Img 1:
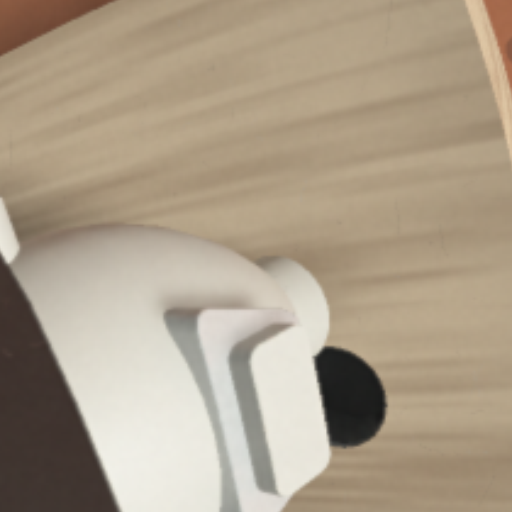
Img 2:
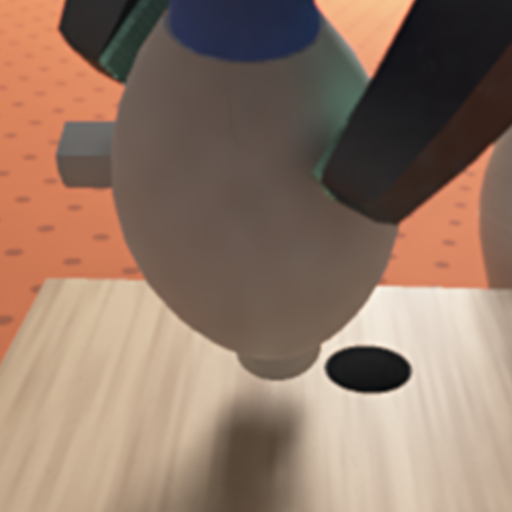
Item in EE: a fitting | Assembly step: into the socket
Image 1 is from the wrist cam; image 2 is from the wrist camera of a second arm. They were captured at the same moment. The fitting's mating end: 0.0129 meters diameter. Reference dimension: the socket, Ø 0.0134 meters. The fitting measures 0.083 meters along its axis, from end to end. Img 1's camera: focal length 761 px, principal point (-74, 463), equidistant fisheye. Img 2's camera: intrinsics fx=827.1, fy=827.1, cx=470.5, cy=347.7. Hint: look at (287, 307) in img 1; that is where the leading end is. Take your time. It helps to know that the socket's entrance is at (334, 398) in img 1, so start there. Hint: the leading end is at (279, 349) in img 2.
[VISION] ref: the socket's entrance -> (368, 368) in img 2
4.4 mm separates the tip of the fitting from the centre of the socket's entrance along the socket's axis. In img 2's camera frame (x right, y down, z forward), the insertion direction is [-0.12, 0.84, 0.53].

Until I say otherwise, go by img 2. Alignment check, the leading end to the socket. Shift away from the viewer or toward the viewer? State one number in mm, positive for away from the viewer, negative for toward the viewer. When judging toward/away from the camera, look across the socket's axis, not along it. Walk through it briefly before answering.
Img 2: leading end at (279, 349), socket at (368, 368)
Img 1: leading end at (287, 307), socket at (334, 398)
Let g be the gap along the axis, d the offset away from img 2's camera, and s the offset to the right in img 2
s ≈ -14.0 mm
In img 2 it looks 2.1 mm out along the axis: 0.83 g + 0.56 d + 0.04 s = 2.1
In img 1 it looks -5.8 mm out along the axis: 0.54 g - 0.53 d + 0.66 s = -5.8
Solving: g = 4.5 mm, d = -1.9 mm
=> 1.9
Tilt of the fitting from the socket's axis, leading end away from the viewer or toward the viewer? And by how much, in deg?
Away, 18°
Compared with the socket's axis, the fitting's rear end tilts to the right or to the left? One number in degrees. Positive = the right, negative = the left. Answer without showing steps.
-2
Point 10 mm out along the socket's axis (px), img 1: (309, 436)
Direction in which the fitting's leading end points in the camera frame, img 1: [0.86, -0.43, 0.29]
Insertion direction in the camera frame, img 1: [0.68, -0.50, 0.53]
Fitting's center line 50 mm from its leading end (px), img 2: (249, 53)
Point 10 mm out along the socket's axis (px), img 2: (372, 315)
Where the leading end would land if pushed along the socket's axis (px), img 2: (279, 372)
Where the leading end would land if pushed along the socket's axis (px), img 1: (299, 294)
